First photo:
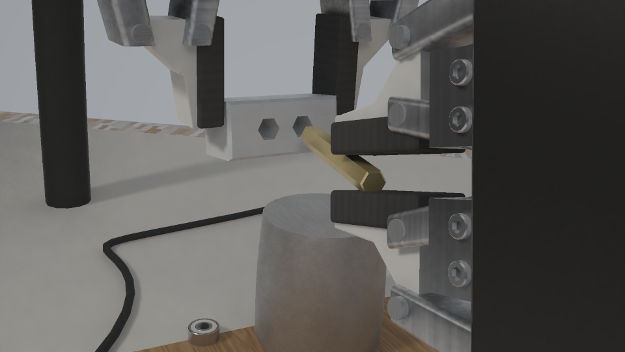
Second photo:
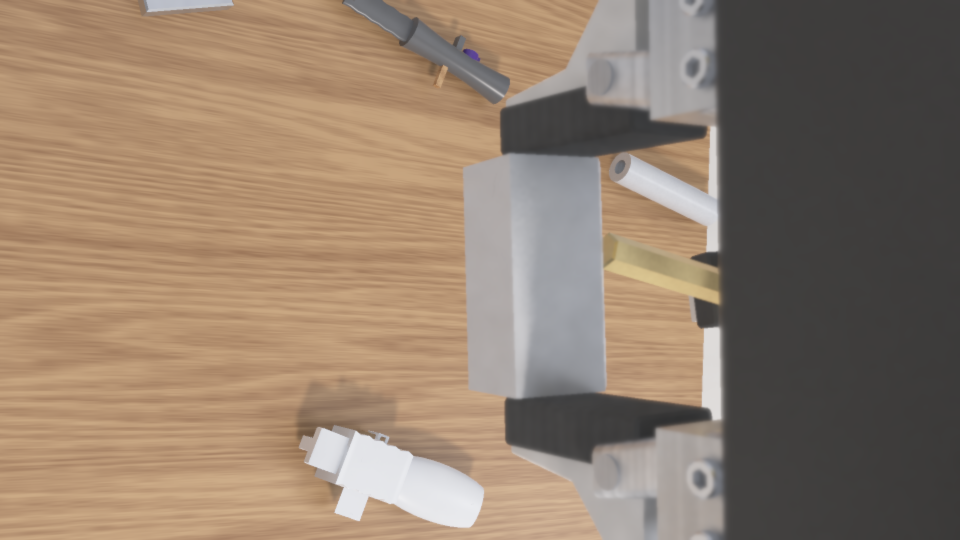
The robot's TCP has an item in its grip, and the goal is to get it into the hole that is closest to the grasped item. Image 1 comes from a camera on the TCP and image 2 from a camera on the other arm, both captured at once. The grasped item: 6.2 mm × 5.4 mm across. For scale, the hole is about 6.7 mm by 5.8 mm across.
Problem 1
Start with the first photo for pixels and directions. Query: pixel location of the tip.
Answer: [310, 135]
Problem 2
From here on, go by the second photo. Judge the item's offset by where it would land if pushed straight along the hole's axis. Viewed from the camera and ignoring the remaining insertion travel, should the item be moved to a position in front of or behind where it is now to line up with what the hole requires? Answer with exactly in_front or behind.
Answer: in_front
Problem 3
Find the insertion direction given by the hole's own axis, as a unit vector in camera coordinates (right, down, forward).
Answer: [-0.90, 0.01, -0.44]
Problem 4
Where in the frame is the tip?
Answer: [604, 250]
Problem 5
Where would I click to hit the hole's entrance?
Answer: [577, 241]
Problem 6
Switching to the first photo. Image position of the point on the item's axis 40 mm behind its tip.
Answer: [368, 179]
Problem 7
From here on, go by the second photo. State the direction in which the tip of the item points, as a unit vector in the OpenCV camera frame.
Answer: [-0.82, -0.23, -0.53]
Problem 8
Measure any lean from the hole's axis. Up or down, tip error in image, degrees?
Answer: Up 14.0°
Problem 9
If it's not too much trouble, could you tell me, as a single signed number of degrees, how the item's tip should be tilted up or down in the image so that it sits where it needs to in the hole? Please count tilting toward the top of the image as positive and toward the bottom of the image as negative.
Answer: -14.0°
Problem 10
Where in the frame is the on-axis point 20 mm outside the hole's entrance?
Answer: [679, 241]
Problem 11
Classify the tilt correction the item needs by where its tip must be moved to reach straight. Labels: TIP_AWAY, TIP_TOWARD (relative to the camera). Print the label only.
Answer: TIP_AWAY
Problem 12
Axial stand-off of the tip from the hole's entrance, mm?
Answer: 6 mm
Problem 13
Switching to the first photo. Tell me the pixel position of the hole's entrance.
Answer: [302, 126]
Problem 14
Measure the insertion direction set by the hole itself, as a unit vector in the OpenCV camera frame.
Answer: [-0.53, -0.15, 0.83]
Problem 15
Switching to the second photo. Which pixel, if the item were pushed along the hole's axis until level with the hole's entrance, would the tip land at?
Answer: [571, 250]
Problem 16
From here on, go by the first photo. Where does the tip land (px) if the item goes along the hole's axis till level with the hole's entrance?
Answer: [298, 133]
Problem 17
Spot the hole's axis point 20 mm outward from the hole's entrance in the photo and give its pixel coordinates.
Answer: [343, 133]
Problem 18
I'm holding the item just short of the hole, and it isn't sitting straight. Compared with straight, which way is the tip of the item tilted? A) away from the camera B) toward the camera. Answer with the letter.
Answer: A
